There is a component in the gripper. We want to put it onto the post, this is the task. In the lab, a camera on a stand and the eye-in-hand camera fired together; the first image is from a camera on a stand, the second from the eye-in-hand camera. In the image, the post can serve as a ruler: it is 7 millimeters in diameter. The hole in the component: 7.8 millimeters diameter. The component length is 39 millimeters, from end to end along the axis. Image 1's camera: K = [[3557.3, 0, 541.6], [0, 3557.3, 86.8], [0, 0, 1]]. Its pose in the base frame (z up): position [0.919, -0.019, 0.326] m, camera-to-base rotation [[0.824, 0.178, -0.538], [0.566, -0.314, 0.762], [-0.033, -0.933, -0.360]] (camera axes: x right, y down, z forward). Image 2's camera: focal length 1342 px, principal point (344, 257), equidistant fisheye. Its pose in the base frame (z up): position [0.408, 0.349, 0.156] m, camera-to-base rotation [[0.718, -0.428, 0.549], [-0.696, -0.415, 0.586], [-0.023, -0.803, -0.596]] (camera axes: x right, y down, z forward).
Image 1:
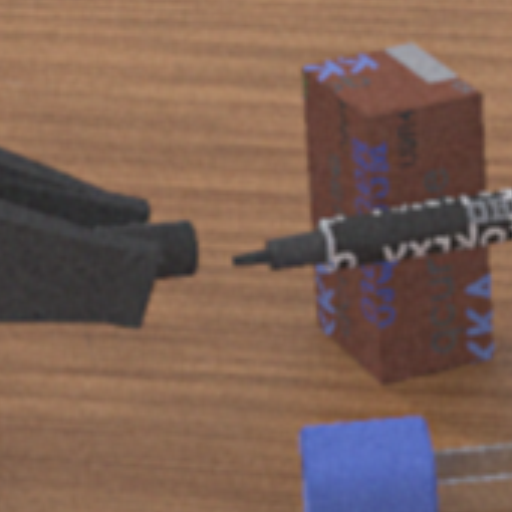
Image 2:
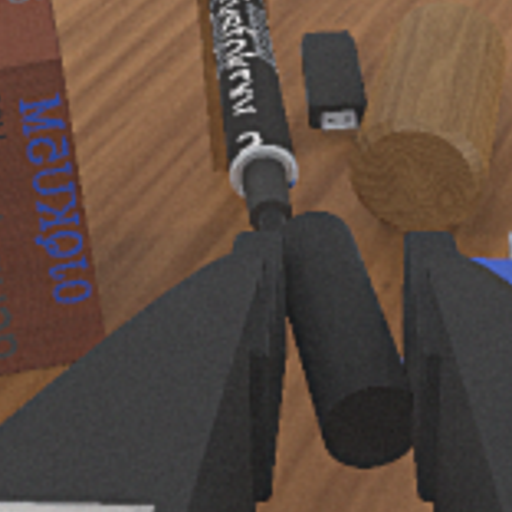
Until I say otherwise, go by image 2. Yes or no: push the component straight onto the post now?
No. Swing the component's rear end 4° to the left and 5° further from the camera, pivoting on its leading end. Shift the component 5 mm to the left and 6 mm further from the camera. Then push it straight on.
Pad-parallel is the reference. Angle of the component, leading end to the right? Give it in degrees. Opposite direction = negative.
-11
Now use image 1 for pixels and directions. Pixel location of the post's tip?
(232, 261)
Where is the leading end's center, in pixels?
(191, 248)
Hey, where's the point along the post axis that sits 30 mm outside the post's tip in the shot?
(81, 287)
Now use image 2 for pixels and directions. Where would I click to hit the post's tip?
(276, 248)
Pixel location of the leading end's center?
(312, 247)
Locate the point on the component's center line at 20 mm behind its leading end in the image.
(340, 331)
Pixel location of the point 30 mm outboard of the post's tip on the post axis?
(300, 394)
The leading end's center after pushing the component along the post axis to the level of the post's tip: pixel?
(304, 208)
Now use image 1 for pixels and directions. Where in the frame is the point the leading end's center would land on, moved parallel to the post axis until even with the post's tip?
(236, 240)
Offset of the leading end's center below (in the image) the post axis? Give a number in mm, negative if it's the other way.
-4
